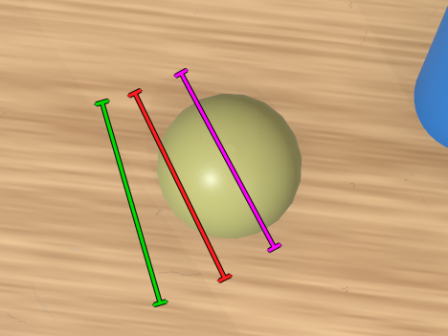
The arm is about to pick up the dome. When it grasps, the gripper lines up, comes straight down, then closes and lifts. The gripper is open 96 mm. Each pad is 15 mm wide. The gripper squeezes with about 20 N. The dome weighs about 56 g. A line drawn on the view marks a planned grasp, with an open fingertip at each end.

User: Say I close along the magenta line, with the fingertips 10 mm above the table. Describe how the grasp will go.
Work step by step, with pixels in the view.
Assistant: Open fingertips: (181, 73) and (274, 247)
Way in: clear.
The fingers overlap it by 26 mm from their tips.
Width at the pads: 68 mm
Once gripped, the pads press on it about 15° from head-on.
Weight: about 56 g
Center of mass: (229, 161), 0 mm horizontally from the middle of where it's gripped
The pads can hold that.
Answer: It's held firmly, and lifts cleanly.
